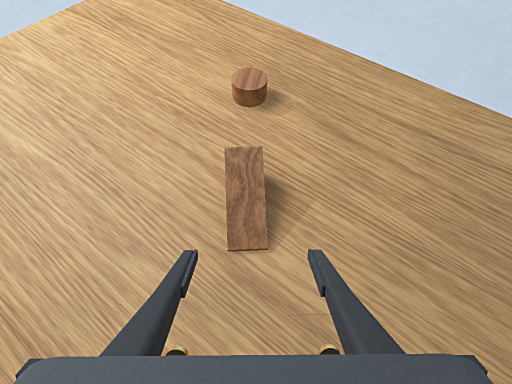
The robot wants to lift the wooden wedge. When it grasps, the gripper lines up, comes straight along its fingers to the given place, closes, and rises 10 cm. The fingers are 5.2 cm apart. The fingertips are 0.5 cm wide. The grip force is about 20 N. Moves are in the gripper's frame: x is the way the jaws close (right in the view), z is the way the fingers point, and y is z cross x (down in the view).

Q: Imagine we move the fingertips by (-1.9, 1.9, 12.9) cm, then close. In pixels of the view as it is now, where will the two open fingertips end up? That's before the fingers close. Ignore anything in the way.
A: (201, 206) and (261, 206)

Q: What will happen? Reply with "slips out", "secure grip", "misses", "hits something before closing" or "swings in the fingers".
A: hits something before closing

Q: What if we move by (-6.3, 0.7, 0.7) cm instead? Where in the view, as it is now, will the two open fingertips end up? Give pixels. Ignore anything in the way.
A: (75, 261) and (179, 261)

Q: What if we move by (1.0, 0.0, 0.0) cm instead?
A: (218, 254) and (328, 253)

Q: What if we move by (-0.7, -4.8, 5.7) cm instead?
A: (198, 138) and (284, 138)

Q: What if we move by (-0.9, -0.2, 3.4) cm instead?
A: (191, 224) and (281, 223)
